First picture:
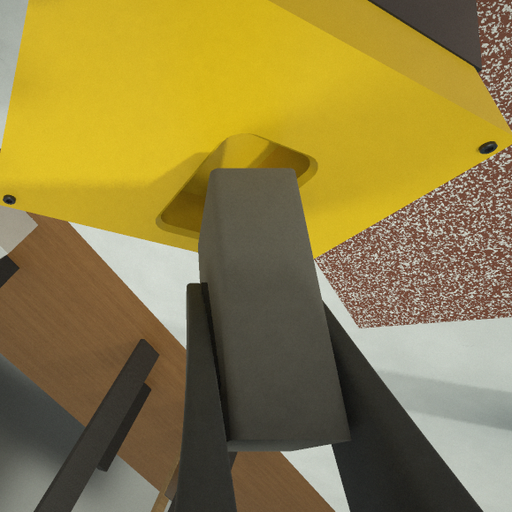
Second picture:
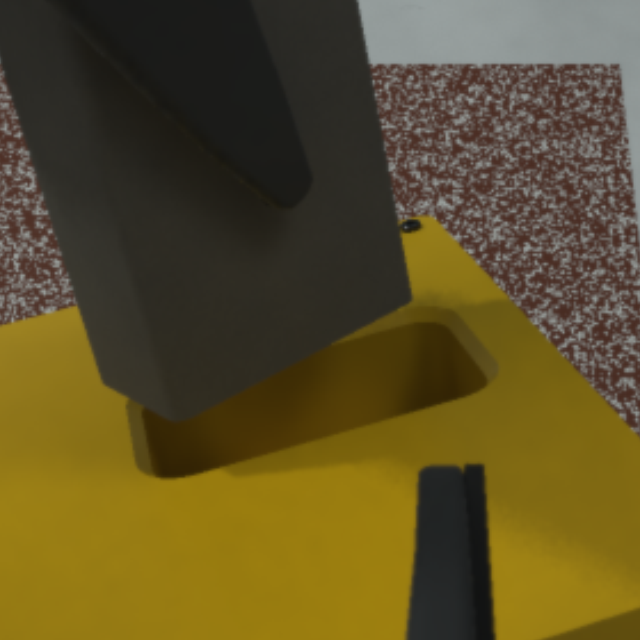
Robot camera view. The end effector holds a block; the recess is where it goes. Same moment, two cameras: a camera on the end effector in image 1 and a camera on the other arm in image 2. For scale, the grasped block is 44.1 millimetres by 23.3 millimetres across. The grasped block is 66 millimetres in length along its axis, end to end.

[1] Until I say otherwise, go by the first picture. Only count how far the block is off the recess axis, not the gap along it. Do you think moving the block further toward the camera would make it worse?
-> Yes

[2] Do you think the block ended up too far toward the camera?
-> Yes

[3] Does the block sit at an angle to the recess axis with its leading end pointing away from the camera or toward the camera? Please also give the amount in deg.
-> 0 deg

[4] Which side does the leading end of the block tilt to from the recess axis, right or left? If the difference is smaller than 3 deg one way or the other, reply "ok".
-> ok

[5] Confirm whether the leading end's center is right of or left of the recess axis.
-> Right

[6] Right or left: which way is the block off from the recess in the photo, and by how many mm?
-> Right, 3.0 mm

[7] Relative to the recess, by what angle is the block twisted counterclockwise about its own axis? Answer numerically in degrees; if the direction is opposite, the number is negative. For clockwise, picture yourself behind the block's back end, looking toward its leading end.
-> +26

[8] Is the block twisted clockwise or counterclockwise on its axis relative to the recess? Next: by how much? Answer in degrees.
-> Counterclockwise, 26 deg
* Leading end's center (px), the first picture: (239, 214)
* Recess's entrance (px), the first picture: (228, 198)
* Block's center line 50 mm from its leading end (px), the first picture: (258, 377)
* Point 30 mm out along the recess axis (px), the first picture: (237, 279)
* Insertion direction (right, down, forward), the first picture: [0.00, -0.87, 0.49]
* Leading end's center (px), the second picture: (260, 338)
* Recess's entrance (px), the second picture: (307, 384)
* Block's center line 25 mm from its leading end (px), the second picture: (221, 182)
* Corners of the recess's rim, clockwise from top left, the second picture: (135, 387), (437, 304), (497, 380), (152, 480)
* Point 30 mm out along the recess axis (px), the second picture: (265, 203)
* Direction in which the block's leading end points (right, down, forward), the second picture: [0.17, 0.87, 0.46]
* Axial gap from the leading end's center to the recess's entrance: 9.9 mm
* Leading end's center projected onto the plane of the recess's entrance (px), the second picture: (274, 395)
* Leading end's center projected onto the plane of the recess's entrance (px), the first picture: (236, 189)

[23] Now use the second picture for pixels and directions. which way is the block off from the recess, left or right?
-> left

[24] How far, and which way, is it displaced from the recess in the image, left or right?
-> 5.3 mm left
